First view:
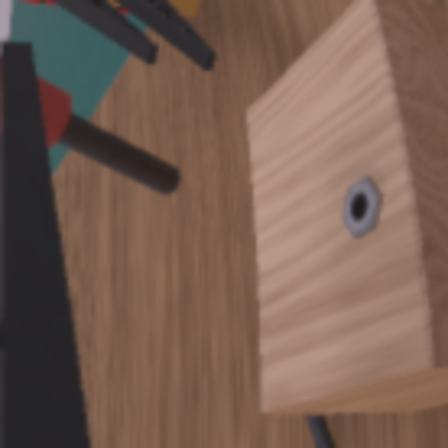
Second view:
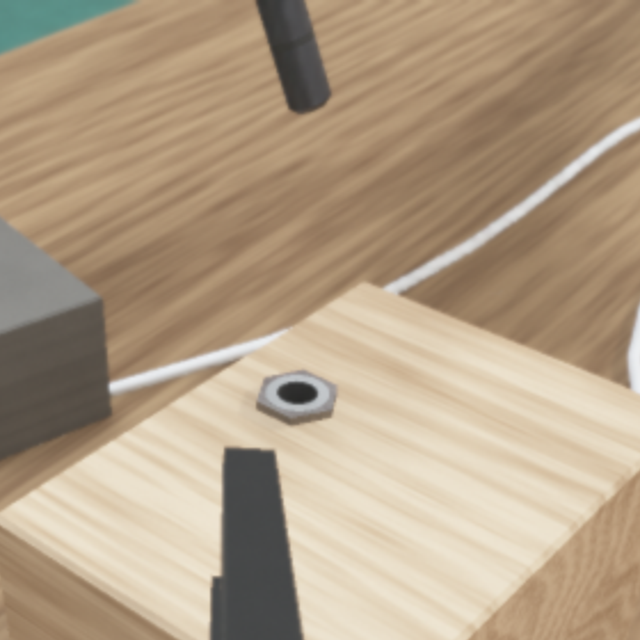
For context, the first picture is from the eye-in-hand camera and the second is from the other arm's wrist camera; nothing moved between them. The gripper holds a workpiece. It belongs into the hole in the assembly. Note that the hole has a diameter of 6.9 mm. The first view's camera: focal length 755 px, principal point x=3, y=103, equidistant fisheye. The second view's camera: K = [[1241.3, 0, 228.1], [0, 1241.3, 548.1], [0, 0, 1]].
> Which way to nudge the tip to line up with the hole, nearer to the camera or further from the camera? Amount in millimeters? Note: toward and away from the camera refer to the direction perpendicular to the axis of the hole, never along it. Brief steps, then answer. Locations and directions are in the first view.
The first view: tip at x=173, y=182, hole at x=359, y=206
The second view: tip at x=311, y=107, hole at x=297, y=392
Let g be the gap along the axis, d the offset away from the first view's camera, and s the offset downward in the first view
s ≈ 0.7 mm
In the first view it looks 37.4 mm out along the axis: 0.8 g + 0.6 d = 37.4
In the second view it looks 39.6 mm out along the axis: 0.83 g - 0.5 d + 0.25 s = 39.6
Solving: g = 47.2 mm, d = -0.6 mm
Final answer: Further, 0.6 mm
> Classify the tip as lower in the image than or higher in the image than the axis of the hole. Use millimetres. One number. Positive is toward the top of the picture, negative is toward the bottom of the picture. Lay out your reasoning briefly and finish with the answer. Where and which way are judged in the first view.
Tip at x=173, y=182, hole at x=359, y=206
Gap along the axis ≈ 47.1 mm
Pushed straight in, it lands at x=360, y=210
Its miss has a component of 3.2 px toward the bottom of the picture
Scale that way ≈ 4.43 px/mm
Offset = 3.2 / 4.43 = 0.7 mm
Final answer: -0.7
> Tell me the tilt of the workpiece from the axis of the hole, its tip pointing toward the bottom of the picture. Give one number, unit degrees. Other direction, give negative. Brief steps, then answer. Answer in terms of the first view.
Tip at x=173, y=182
30 mm back along its center line: x=52, y=121
If it were straight, that would be at x=28, y=160
The difference has a component of 41.1 px toward the top of the picture
At about 5.33 px/mm, that's 41.1 / 5.33 = 7.7 mm
Its back end leans asin(7.7 / 30) = 15° that way, so its tip points toward the bottom of the picture
Final answer: 15
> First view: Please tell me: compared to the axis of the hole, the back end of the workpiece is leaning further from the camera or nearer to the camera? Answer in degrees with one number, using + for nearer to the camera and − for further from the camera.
13
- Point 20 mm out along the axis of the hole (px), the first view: x=286, y=196
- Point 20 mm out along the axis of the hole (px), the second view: x=302, y=284
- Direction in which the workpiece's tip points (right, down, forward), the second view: [0.32, 0.78, 0.54]
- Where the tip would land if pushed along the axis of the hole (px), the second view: x=299, y=389
